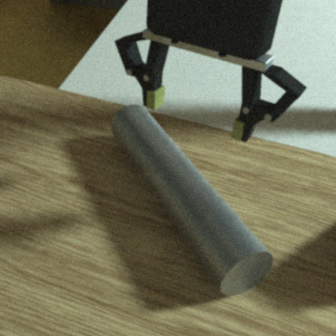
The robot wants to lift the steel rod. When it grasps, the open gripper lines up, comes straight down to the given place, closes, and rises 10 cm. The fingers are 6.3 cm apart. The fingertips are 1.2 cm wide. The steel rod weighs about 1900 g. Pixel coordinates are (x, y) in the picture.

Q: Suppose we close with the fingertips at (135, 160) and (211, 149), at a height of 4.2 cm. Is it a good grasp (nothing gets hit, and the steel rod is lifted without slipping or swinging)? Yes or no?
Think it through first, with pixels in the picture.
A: Way in: clear.
Between the pads: nothing. They close 0.3 cm short of it.
Answer: No
